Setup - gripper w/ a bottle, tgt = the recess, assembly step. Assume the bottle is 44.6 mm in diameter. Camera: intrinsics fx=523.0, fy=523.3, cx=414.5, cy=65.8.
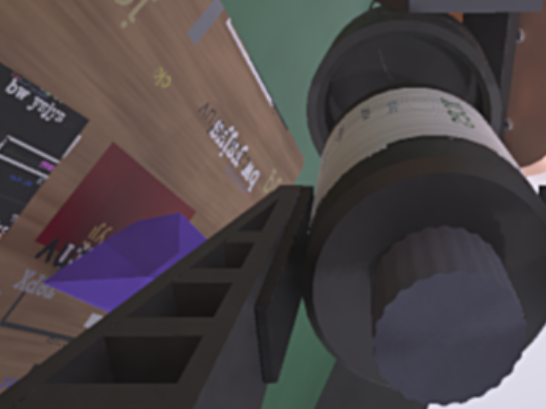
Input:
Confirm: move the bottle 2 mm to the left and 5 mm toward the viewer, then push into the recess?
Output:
Not yet. Swing the bottle's rear end 6 degrees to the left and 5 degrees away from the viewer, pivoting on its leading end. Then make that move, and guide it straight in.
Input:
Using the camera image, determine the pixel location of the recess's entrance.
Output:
(403, 115)
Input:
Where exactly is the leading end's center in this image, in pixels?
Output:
(409, 164)
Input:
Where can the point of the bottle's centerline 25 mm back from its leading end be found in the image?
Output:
(420, 212)
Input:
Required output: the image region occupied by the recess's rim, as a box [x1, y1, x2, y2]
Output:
[323, 37, 484, 187]
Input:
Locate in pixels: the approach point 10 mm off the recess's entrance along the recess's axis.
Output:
(403, 130)
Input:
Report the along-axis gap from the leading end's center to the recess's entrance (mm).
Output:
20 mm
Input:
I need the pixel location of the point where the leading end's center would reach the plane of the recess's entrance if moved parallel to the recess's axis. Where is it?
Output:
(409, 131)
